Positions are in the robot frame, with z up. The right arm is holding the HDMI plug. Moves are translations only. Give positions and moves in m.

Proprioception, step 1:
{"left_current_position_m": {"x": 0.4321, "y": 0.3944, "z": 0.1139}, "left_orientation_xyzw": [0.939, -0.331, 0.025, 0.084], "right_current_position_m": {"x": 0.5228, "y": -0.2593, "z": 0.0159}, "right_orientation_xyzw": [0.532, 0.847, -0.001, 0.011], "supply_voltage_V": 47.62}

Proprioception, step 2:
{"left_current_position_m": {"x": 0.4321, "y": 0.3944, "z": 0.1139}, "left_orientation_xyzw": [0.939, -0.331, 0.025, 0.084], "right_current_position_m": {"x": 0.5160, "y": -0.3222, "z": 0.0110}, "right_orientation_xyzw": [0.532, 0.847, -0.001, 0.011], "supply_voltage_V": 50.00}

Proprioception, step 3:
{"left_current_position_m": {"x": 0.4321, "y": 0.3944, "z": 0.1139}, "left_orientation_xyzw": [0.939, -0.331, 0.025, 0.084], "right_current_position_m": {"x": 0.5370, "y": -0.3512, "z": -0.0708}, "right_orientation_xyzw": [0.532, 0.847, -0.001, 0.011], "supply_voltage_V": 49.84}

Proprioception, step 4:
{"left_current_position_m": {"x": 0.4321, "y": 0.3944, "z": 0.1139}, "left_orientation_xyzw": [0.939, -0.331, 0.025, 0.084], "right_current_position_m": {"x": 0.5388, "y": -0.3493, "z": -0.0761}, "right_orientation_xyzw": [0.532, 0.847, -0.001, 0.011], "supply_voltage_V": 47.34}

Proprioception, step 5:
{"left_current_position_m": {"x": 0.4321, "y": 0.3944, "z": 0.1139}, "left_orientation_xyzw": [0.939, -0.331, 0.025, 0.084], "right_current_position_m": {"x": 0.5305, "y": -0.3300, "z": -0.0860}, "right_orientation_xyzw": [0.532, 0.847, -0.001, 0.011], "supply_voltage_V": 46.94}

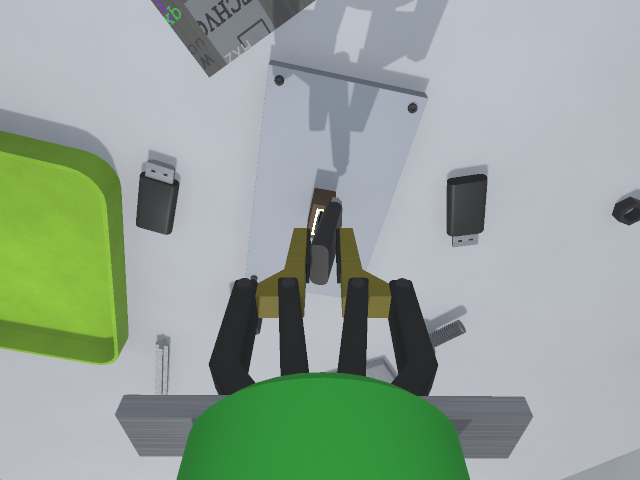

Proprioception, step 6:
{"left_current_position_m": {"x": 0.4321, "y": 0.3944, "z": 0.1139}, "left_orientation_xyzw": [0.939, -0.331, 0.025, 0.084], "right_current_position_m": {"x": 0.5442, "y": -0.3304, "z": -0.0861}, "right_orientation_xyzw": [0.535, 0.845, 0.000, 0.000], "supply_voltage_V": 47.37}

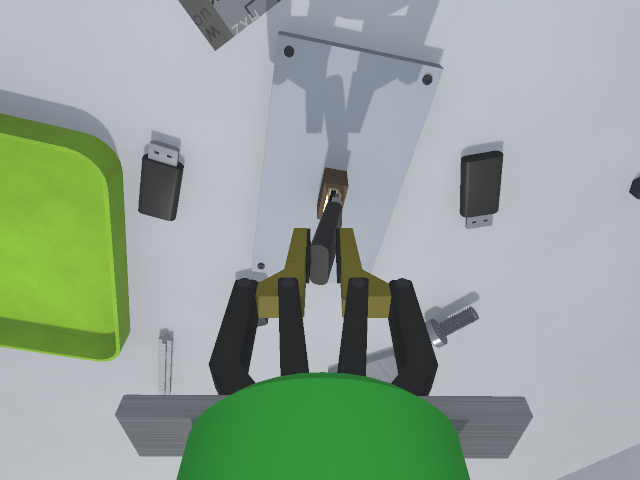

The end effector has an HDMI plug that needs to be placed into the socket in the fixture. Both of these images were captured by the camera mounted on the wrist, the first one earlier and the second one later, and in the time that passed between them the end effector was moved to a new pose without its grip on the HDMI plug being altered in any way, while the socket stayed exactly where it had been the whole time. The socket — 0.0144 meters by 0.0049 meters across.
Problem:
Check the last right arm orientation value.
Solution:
[0.535, 0.845, 0.000, 0.000]
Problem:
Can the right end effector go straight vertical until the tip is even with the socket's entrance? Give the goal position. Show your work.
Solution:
Now at {"x": 0.5442, "y": -0.3304, "z": -0.0861}
Move by {"x": 0.0000, "y": 0.0000, "z": -0.0046}
x: 0.5442 + 0.0000 = 0.5442
y: -0.3304 + 0.0000 = -0.3304
z: -0.0861 - 0.0046 = -0.0907
So: {"x": 0.5442, "y": -0.3304, "z": -0.0907}
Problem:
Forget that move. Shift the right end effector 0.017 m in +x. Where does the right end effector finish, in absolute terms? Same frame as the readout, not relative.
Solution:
{"x": 0.5612, "y": -0.3304, "z": -0.0861}
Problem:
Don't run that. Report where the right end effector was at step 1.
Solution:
{"x": 0.5228, "y": -0.2593, "z": 0.0159}
